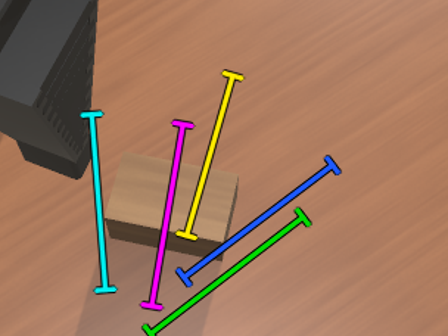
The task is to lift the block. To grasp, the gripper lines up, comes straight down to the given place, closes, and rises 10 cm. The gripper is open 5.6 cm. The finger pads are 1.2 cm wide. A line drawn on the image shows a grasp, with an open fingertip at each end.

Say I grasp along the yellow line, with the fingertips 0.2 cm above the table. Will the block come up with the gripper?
No
